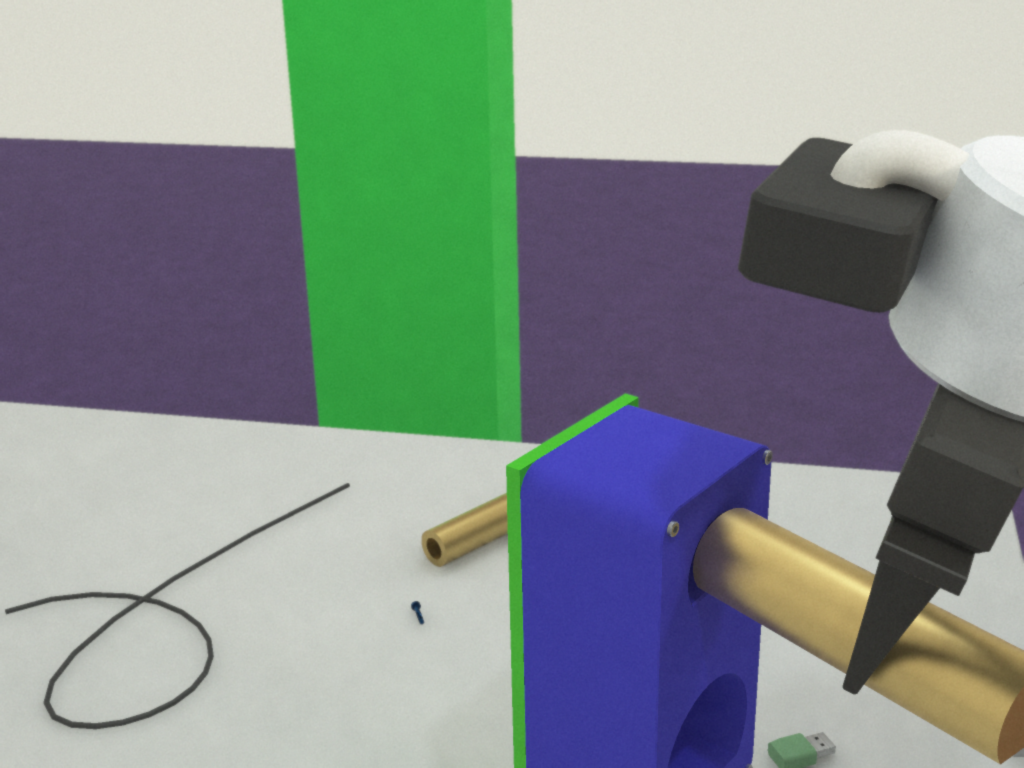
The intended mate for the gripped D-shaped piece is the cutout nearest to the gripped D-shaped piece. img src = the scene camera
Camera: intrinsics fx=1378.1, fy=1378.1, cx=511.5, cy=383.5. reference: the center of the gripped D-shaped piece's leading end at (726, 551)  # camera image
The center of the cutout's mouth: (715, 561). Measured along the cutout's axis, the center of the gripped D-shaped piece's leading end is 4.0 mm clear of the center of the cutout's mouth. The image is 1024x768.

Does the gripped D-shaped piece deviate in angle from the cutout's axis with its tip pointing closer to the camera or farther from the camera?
Farther

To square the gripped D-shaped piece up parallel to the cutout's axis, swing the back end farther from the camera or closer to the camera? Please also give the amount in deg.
Farther, 11.5 degrees

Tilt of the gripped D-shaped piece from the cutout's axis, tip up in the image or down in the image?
Up

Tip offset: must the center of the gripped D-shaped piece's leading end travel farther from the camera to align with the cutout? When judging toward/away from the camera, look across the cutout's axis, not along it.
Yes

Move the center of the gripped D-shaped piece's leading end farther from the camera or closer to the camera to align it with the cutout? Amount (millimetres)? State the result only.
Farther, 2.9 mm
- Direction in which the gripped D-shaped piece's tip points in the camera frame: [-0.61, -0.31, 0.73]
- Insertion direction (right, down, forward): [-0.78, -0.24, 0.57]
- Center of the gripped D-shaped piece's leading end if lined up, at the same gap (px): (725, 564)
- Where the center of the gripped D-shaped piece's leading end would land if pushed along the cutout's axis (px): (716, 547)
